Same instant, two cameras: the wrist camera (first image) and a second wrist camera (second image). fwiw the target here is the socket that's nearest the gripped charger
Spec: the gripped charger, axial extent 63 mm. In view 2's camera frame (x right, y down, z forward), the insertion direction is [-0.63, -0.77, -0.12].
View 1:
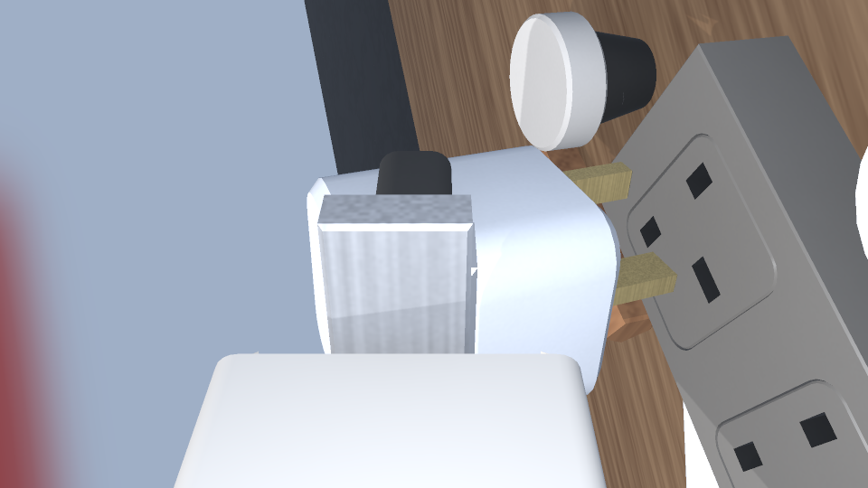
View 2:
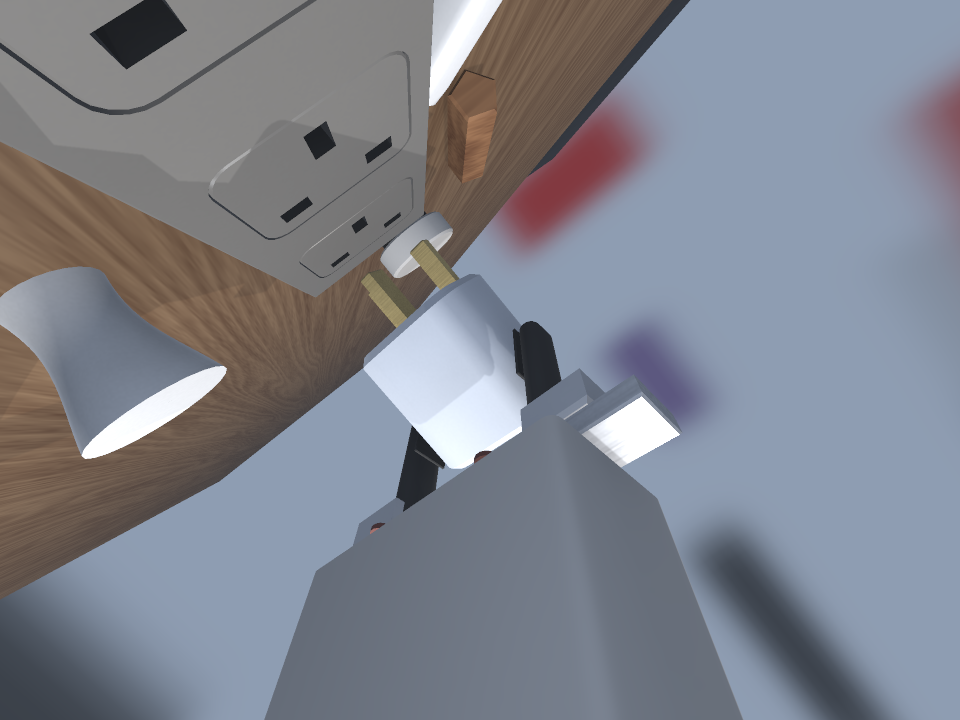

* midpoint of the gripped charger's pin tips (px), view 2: (382, 270)
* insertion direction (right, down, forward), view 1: [0.94, -0.15, 0.30]
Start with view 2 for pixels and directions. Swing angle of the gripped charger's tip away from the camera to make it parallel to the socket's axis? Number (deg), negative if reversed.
-1
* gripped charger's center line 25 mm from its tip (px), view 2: (433, 331)
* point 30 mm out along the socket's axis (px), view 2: (425, 306)
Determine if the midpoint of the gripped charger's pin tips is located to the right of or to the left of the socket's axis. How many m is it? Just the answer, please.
0.0030 m left
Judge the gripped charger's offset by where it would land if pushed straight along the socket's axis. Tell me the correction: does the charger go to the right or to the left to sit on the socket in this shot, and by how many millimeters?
To the right, 3.0 millimeters
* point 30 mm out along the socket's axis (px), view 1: (561, 271)
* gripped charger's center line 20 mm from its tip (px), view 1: (554, 268)
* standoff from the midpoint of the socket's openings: 0.0129 m
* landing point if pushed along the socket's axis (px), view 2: (355, 238)
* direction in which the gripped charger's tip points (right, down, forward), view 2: [-0.64, -0.77, -0.10]
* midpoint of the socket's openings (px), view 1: (691, 247)
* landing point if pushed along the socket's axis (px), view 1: (697, 240)
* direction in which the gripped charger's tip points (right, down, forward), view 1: [0.94, -0.18, 0.30]
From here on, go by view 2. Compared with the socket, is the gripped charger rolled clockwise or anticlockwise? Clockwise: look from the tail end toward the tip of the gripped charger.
anticlockwise
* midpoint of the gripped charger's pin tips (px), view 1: (643, 250)
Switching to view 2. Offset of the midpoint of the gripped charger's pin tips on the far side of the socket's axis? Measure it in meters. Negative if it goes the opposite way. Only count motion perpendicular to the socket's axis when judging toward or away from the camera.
0.0000
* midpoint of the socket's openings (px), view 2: (363, 232)
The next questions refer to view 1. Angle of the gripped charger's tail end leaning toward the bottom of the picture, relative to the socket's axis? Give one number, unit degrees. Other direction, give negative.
+1
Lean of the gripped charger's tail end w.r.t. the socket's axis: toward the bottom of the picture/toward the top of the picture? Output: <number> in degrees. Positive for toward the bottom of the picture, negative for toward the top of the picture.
+1
